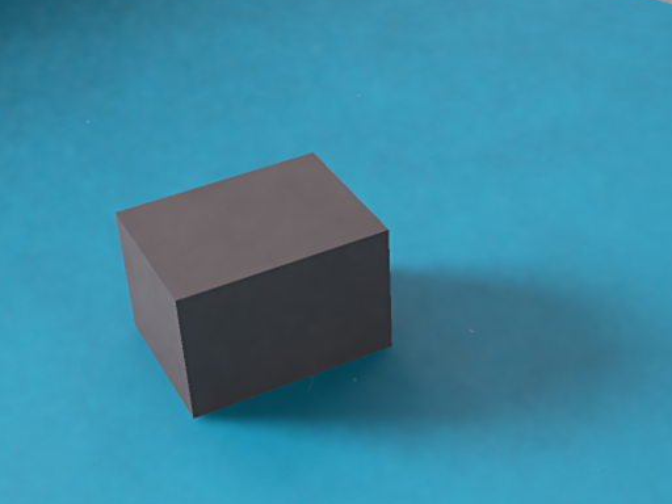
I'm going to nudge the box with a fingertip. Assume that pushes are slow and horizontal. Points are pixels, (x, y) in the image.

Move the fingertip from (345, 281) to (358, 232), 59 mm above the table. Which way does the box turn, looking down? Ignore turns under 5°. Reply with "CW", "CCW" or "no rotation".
CCW
